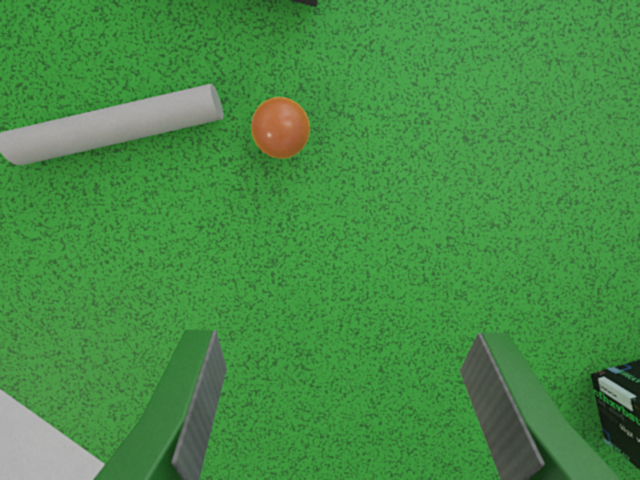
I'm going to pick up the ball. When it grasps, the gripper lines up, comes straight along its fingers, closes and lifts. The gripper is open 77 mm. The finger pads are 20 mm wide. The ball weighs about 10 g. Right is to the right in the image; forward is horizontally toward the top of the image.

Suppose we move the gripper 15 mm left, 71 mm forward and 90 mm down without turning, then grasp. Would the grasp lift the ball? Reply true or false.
false

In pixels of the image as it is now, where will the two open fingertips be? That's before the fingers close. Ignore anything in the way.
[237, 158] and [374, 160]

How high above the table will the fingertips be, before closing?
16 mm

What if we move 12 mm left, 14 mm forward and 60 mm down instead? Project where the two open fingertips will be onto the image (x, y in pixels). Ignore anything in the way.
[232, 267] and [388, 269]

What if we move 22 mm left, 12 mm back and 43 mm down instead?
[201, 332] and [373, 334]
